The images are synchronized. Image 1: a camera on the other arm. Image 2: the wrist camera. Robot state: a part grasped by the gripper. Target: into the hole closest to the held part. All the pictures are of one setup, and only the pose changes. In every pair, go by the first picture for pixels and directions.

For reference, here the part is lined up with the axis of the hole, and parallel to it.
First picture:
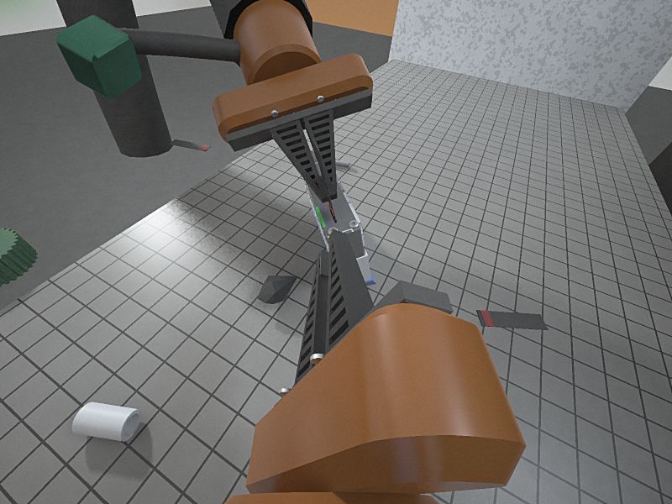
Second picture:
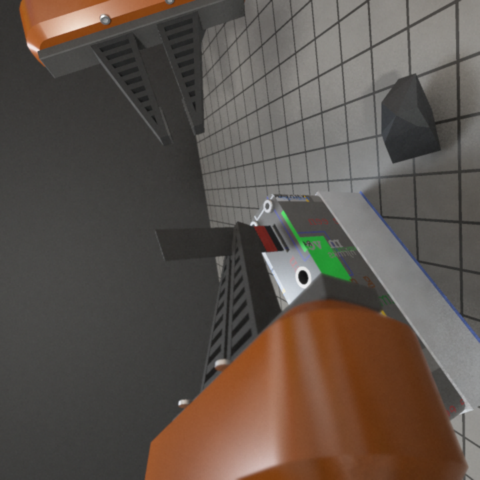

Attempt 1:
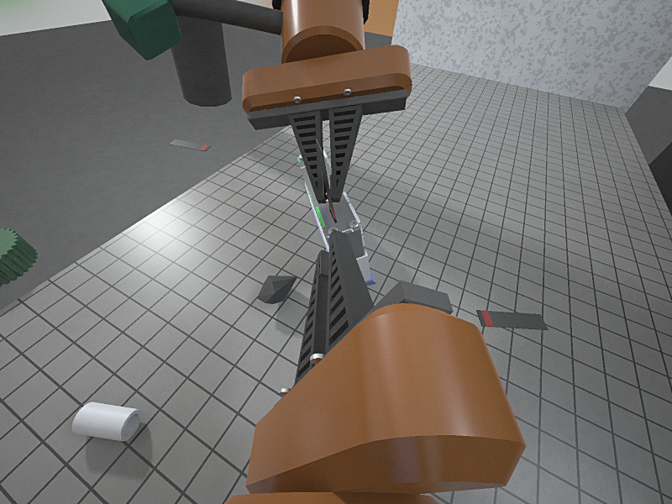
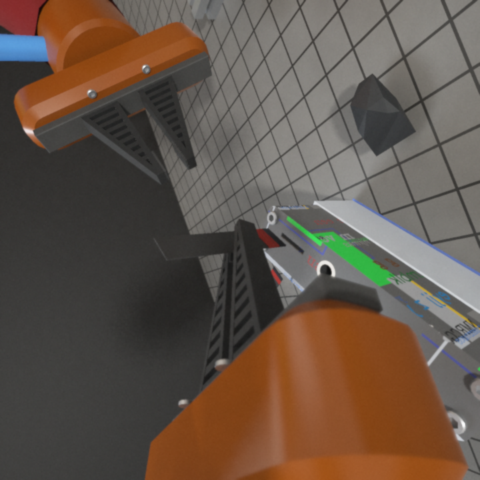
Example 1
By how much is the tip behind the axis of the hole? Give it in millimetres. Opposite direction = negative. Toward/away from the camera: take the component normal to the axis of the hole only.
-5
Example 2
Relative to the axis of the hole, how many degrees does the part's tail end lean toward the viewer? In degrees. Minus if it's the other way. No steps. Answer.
2.3
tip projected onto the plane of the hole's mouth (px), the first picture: (334, 220)
